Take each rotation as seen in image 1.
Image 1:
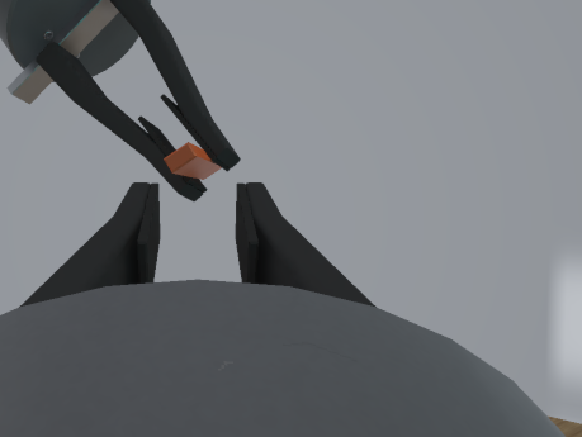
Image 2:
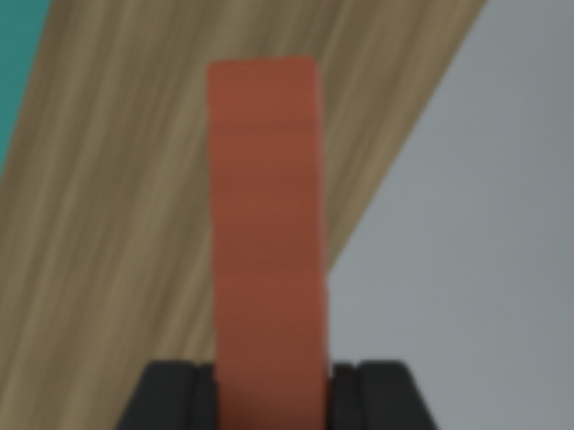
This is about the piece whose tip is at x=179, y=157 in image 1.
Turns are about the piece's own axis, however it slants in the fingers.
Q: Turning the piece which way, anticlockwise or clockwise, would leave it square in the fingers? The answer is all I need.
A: Anticlockwise
